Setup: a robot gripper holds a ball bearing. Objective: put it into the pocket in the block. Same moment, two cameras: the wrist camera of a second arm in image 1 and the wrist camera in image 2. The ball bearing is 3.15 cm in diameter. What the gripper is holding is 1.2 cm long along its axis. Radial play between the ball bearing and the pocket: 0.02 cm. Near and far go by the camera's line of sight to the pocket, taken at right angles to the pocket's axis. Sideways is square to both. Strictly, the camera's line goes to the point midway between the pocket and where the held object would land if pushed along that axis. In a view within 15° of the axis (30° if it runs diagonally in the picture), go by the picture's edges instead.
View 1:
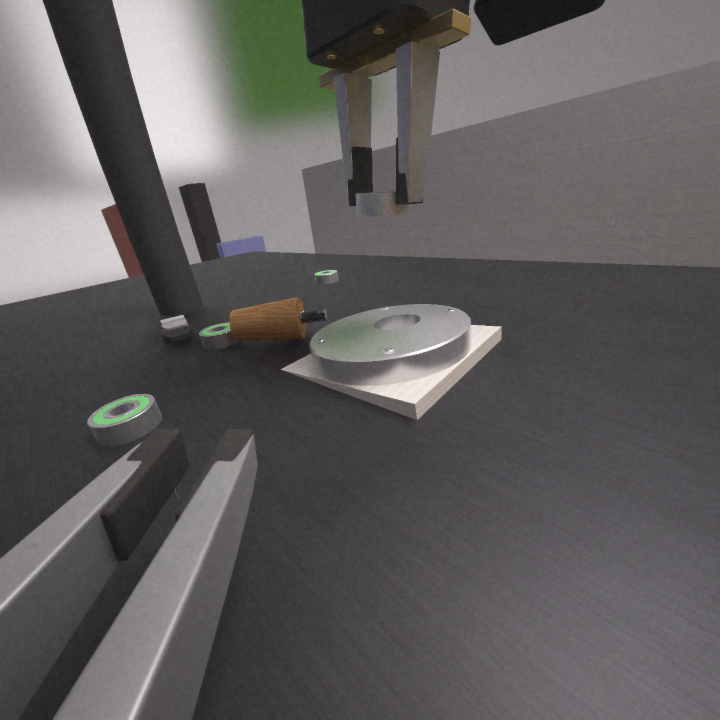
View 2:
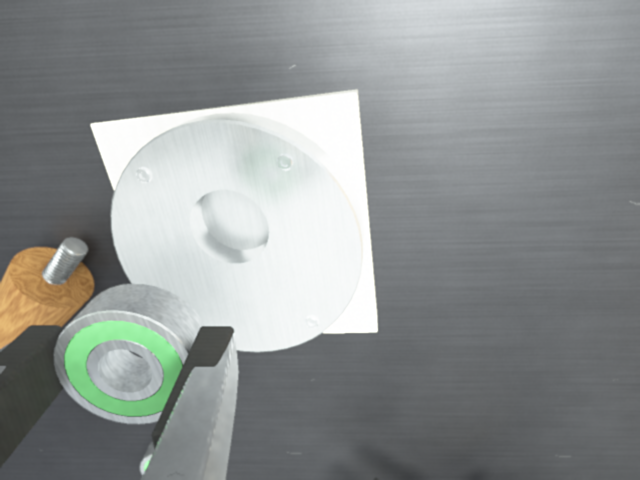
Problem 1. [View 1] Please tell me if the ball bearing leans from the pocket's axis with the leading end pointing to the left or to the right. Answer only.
left
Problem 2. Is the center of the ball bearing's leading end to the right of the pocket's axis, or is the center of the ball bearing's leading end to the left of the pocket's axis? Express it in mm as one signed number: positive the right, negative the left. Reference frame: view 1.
+0.6
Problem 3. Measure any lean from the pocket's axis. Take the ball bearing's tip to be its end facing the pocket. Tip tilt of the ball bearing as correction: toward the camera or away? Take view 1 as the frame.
As correction, the tip should be tilted 2° toward the camera.
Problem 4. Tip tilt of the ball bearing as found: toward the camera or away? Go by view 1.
As found, the tip is tilted 2° away from the camera.
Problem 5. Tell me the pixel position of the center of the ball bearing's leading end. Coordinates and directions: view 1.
(382, 214)
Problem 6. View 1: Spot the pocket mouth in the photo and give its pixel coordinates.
(396, 321)
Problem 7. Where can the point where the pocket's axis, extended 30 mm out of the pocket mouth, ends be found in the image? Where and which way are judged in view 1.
(390, 277)
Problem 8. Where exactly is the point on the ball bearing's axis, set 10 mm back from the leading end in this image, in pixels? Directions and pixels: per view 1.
(382, 196)
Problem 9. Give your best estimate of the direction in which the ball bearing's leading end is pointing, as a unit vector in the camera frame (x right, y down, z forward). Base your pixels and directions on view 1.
[0.05, 0.90, 0.43]
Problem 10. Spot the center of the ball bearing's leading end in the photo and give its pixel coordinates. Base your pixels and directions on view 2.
(145, 339)
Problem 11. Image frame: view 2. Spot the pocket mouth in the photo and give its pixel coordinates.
(229, 228)
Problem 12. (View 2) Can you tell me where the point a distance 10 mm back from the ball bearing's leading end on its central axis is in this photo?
(128, 365)
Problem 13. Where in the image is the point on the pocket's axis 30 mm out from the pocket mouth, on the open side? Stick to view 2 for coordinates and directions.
(200, 266)
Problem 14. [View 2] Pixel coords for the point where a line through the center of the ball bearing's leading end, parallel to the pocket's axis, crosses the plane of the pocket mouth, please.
(230, 227)
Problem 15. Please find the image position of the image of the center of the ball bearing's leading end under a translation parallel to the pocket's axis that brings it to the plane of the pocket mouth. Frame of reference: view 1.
(397, 321)
